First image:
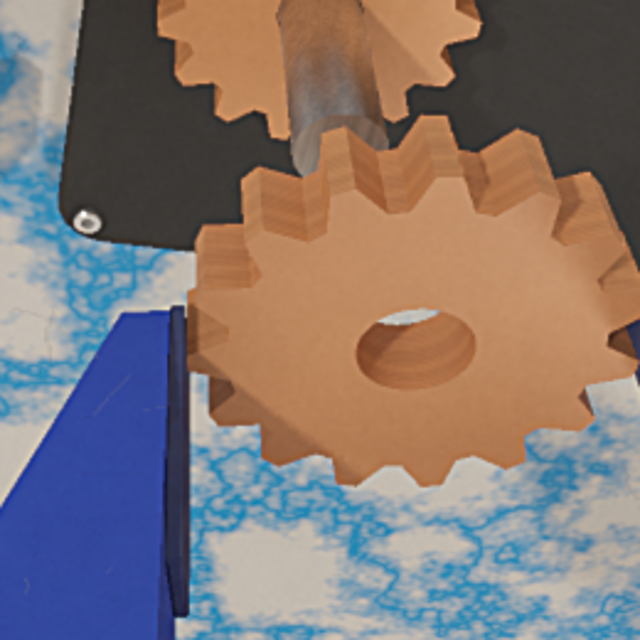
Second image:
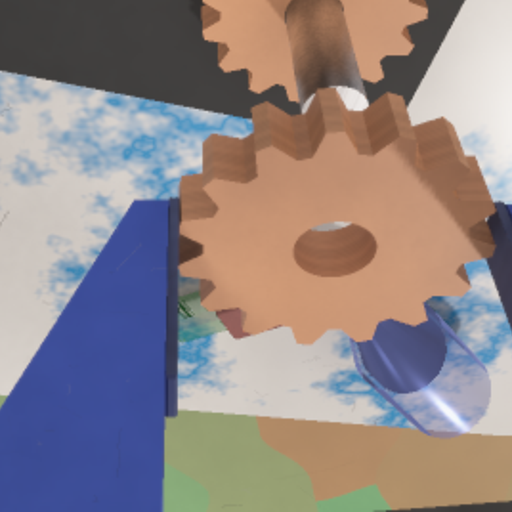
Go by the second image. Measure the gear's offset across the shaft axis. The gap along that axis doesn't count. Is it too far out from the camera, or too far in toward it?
Too far in toward the camera, 1.5 mm.

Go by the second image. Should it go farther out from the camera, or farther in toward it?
Farther out from the camera, 1.5 mm.

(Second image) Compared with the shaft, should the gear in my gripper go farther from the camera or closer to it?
It should go farther from the camera.

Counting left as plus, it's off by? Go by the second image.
4.2 mm
